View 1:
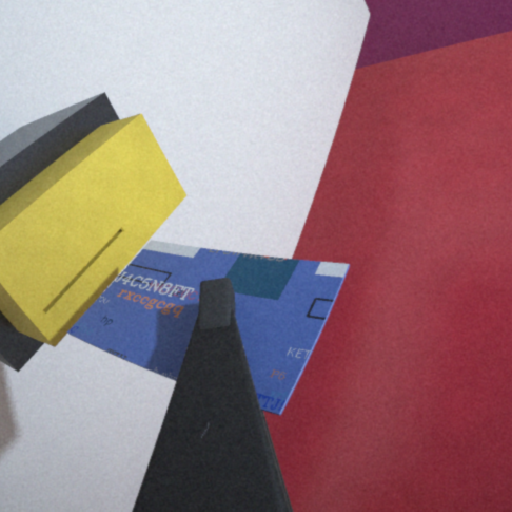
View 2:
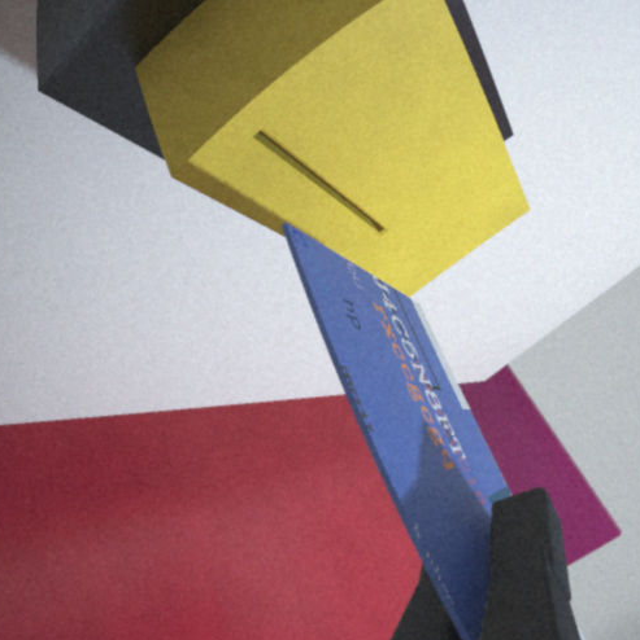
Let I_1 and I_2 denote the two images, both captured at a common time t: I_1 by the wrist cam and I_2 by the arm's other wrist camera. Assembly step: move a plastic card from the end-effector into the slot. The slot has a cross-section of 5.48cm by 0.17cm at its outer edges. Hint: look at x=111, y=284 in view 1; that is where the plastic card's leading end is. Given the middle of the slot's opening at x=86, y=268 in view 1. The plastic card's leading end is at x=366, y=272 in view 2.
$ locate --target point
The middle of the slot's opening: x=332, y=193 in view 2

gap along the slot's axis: 23 mm
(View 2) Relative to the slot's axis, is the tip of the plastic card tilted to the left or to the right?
right
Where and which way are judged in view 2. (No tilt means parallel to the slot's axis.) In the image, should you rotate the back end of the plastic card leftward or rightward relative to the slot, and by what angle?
Rightward, 8°
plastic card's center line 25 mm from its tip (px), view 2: x=421, y=395
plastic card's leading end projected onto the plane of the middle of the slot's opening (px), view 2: x=314, y=187
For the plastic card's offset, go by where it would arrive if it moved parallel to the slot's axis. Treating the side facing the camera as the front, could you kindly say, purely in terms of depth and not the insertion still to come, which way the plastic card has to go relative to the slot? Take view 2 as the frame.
Toward the back
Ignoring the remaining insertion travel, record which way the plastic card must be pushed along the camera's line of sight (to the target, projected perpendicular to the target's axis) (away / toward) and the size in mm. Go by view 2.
Away, 5 mm
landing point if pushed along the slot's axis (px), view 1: x=79, y=279
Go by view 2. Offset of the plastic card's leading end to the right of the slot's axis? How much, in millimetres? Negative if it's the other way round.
-3
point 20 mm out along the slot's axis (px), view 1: x=113, y=272
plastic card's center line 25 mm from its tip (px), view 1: x=157, y=297
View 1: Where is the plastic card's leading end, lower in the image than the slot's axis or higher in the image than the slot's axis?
lower
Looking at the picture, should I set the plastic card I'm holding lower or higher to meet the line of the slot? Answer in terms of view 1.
higher
